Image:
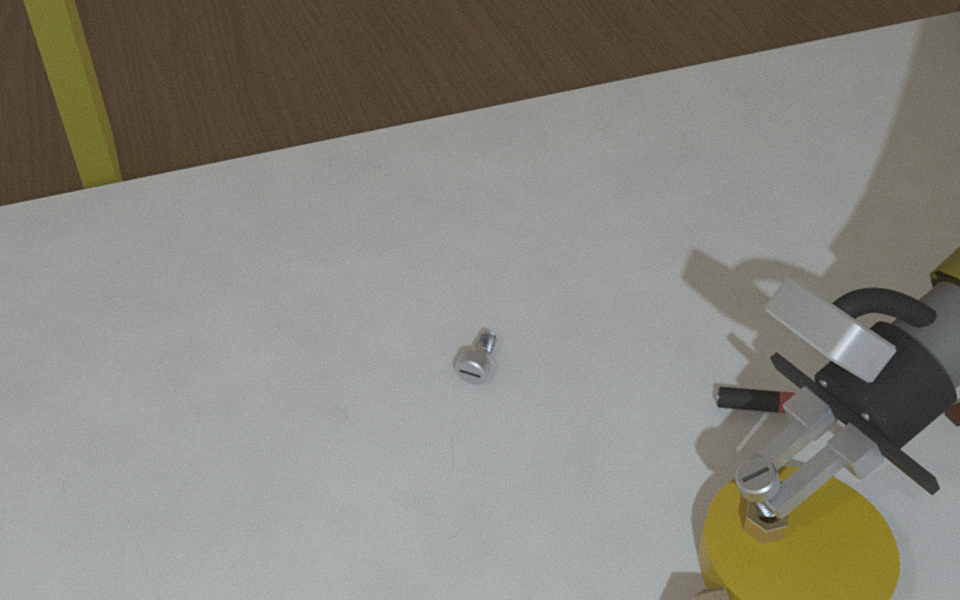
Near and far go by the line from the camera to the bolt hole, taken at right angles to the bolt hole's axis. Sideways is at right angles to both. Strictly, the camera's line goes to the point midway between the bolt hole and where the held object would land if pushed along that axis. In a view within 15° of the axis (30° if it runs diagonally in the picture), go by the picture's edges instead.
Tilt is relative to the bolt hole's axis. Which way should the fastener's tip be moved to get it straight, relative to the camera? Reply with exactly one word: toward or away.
toward
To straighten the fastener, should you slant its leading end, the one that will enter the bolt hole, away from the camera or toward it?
toward
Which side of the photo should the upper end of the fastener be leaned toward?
The right.
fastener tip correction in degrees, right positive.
-19
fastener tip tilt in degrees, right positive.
19
